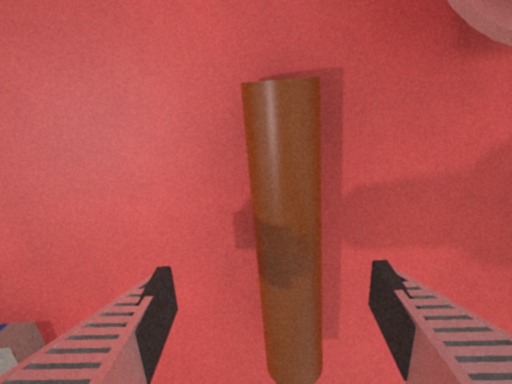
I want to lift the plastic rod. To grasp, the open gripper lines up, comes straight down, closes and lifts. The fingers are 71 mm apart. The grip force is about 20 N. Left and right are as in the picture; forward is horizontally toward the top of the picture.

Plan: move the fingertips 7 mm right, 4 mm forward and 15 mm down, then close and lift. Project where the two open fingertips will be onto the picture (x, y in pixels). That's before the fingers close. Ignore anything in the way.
(202, 257) and (377, 251)

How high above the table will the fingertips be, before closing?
25 mm

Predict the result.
It slips out of the fingers as they lift.
